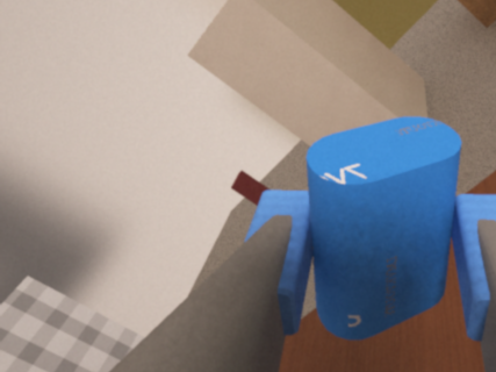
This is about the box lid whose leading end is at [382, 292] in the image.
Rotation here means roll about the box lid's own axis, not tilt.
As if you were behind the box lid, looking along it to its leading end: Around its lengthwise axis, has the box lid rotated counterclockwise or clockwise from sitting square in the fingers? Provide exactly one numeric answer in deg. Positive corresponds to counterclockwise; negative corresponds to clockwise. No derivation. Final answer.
30
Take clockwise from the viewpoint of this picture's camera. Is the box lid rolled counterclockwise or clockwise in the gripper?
counterclockwise
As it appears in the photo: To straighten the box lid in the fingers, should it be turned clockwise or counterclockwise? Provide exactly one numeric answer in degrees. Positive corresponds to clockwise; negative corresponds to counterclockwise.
30
